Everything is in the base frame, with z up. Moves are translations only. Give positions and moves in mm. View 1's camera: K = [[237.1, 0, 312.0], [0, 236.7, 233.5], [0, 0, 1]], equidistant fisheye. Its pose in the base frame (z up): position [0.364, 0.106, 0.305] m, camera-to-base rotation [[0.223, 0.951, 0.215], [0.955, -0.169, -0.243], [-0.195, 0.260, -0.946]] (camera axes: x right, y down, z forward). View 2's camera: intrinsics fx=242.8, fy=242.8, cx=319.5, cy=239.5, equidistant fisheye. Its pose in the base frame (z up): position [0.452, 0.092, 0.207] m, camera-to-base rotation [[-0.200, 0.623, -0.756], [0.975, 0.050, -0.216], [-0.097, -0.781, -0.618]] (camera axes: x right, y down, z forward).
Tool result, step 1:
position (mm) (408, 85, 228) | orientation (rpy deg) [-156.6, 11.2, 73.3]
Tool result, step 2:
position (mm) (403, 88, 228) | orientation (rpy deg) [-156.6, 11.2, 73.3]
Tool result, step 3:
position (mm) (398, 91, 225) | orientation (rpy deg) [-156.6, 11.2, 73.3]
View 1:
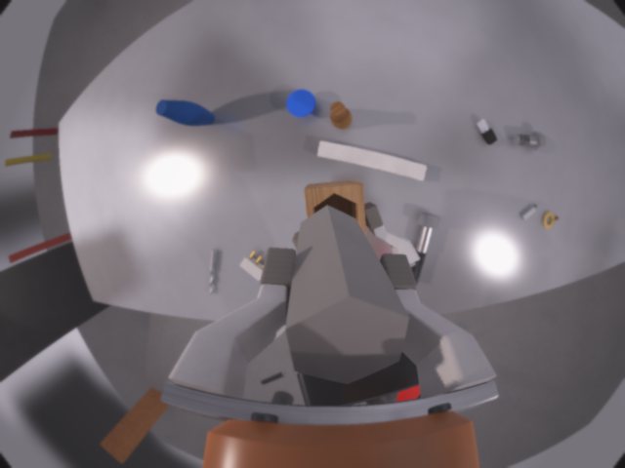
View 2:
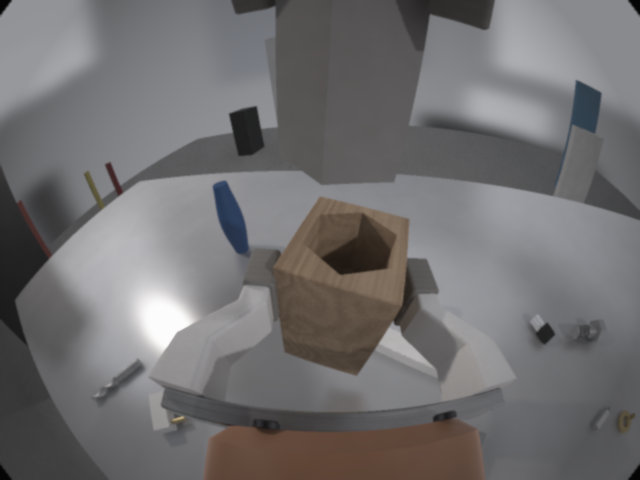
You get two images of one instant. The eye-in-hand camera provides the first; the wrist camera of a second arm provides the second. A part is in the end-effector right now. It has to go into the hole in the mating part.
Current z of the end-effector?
225 mm

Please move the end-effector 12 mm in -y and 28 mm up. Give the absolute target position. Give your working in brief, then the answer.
Now at (398, 91, 225)
Move by (0, -12, 28)
x: 398 + 0 = 398
y: 91 - 12 = 79
z: 225 + 28 = 253
Final answer: (398, 79, 253)

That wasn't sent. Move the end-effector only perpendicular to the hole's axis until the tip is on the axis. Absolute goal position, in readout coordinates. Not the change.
(396, 97, 224)
